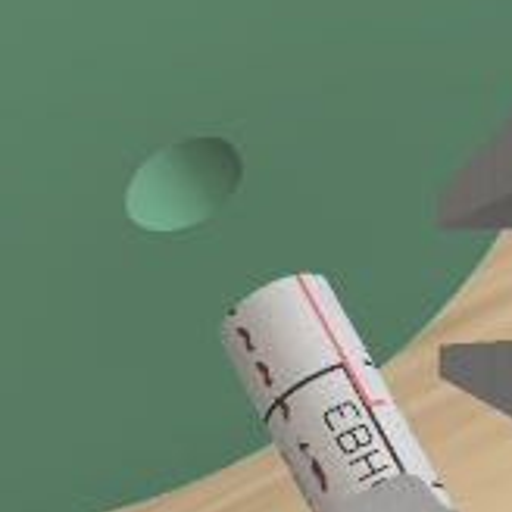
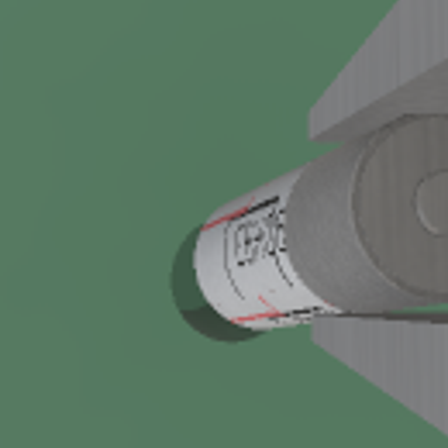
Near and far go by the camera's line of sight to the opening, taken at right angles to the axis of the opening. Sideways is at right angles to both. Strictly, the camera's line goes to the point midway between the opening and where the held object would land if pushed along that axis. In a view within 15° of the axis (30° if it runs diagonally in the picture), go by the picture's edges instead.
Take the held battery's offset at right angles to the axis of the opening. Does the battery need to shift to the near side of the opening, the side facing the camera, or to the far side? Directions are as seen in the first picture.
near

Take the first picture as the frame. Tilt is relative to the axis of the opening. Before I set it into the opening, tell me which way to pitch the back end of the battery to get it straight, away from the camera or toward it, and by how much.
Toward the camera by 10°

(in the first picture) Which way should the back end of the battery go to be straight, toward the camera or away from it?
Toward the camera, by 10°.

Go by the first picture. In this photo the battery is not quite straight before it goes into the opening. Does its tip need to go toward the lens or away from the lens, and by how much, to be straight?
Away from the lens, 10°

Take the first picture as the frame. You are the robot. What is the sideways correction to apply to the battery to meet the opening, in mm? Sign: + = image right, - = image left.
-1.5 mm

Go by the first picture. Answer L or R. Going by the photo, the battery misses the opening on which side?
R
